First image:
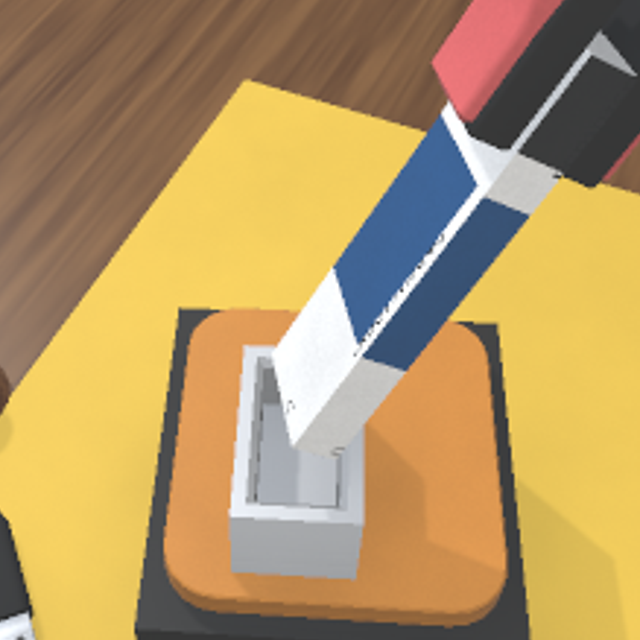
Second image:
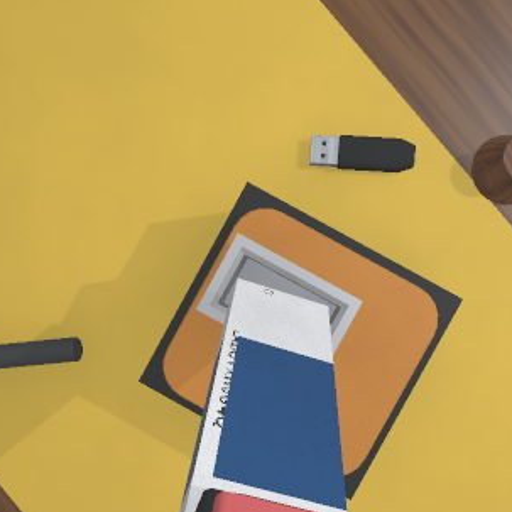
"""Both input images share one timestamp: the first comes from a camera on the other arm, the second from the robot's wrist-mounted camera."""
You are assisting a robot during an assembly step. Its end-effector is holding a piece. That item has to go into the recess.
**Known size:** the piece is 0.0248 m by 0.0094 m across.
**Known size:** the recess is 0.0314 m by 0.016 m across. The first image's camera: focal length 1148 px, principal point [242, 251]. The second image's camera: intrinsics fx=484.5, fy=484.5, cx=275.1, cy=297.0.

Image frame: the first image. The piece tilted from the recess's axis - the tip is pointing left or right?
Left
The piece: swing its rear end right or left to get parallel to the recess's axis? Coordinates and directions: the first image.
Left
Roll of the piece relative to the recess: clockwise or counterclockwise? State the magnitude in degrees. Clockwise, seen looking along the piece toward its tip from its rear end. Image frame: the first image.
9° counterclockwise
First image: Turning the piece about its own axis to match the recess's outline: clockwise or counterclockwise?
Clockwise
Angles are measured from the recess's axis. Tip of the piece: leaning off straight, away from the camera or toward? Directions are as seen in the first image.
Toward
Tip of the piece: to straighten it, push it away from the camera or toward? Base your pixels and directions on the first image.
Away
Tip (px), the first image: [302, 405]
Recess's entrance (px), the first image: [300, 429]
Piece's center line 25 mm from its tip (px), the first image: [371, 312]
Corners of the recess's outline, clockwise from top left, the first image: [263, 363], [341, 367], [340, 502], [254, 497]
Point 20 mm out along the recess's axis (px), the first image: [303, 367]
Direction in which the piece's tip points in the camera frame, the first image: [-0.47, 0.73, 0.49]
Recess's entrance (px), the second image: [278, 305]
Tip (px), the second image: [277, 306]
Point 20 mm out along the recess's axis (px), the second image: [277, 307]
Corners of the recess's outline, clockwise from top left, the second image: [243, 253], [341, 307], [314, 357], [216, 303]
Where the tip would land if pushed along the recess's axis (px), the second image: [278, 305]
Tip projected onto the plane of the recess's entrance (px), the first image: [300, 429]
